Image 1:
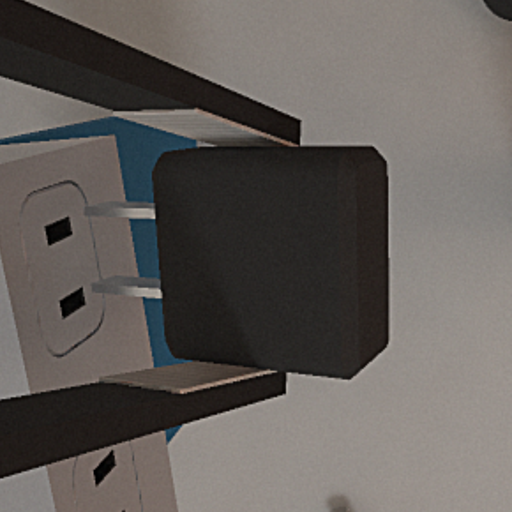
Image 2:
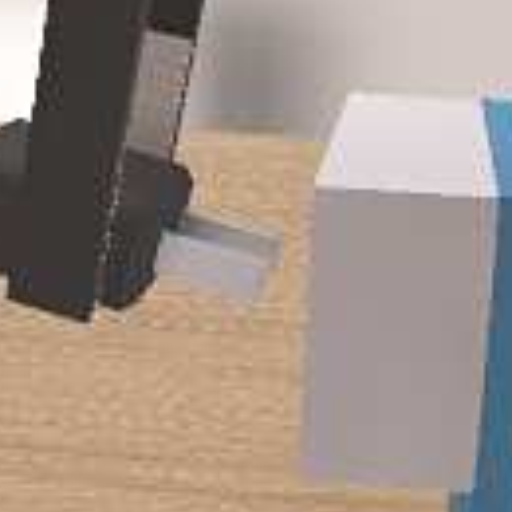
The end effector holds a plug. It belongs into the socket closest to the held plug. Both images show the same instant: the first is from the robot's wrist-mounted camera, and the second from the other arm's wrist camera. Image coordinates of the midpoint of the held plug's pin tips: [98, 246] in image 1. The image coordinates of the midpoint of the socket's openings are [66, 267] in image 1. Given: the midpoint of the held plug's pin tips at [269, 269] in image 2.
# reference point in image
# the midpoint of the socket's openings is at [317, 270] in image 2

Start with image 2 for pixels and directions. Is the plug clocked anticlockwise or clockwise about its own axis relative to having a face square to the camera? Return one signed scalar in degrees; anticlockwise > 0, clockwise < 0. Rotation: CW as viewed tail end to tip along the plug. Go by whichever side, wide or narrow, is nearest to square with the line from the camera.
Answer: -19

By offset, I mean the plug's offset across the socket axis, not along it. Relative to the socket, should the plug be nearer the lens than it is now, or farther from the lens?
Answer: Farther

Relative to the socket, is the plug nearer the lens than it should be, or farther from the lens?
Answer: Nearer

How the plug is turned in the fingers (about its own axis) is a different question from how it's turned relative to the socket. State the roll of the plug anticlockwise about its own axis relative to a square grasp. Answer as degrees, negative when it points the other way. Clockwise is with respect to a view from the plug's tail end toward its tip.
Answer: 13

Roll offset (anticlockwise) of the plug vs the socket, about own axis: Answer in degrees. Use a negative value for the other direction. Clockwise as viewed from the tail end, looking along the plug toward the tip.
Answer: -4

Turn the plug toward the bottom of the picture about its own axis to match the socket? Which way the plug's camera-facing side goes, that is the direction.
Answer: No

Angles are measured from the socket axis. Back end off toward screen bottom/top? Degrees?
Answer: Toward screen top, 12°
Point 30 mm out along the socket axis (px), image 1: [233, 258]
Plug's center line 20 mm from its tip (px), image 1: [201, 252]
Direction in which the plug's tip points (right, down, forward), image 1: [-0.91, -0.07, 0.41]
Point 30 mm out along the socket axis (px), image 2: [123, 257]
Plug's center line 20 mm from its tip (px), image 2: [143, 232]
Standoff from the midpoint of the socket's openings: 7 mm
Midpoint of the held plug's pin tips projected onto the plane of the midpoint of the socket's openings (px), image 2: [316, 273]
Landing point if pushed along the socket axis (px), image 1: [60, 248]

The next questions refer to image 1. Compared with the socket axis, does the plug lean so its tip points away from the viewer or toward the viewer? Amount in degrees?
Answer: 11° away

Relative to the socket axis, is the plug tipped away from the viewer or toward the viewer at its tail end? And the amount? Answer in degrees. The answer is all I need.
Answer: 11° toward
